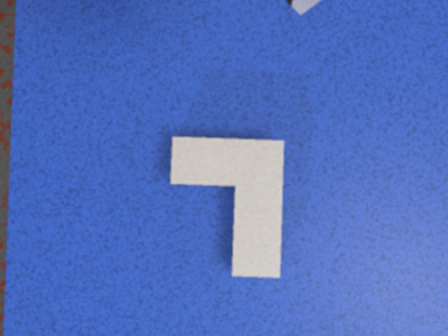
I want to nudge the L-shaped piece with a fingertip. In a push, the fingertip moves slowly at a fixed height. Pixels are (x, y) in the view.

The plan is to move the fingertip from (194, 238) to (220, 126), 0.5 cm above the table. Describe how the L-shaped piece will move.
It slides, and turns clockwise by about 50° (seen from above).
